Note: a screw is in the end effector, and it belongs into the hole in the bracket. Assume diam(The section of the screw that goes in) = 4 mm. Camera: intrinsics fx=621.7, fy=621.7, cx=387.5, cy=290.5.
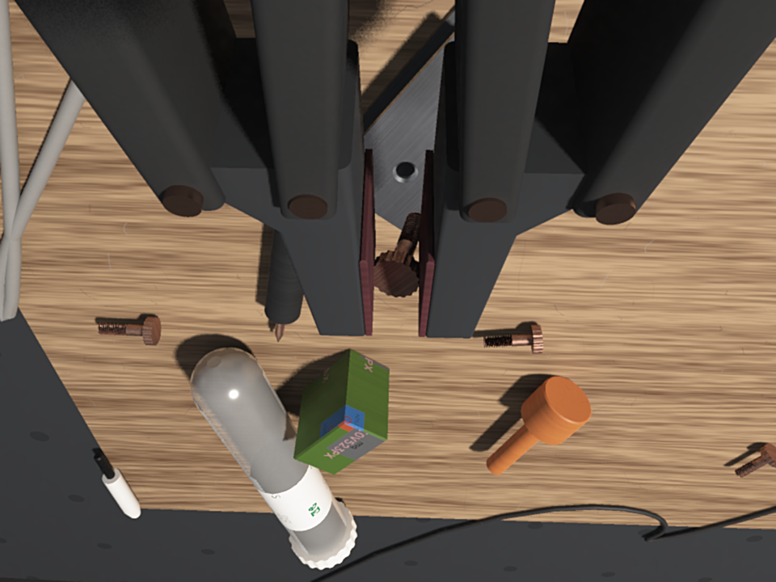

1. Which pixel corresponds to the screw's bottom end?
(416, 218)
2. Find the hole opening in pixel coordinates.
(405, 172)
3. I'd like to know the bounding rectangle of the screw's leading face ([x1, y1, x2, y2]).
[406, 211, 425, 226]
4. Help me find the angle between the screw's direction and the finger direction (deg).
72
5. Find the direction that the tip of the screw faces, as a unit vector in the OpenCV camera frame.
[0.25, -0.68, 0.69]
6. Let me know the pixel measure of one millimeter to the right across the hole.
4.1
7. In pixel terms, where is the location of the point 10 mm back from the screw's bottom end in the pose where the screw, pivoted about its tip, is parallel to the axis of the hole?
(416, 250)
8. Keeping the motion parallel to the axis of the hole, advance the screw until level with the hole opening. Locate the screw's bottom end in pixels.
(415, 151)
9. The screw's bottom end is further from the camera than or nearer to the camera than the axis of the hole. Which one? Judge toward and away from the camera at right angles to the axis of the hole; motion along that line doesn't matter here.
Nearer
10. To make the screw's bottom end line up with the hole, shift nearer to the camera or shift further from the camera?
Further
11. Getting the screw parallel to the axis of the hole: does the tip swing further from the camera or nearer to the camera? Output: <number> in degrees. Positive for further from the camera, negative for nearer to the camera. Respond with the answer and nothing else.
-1
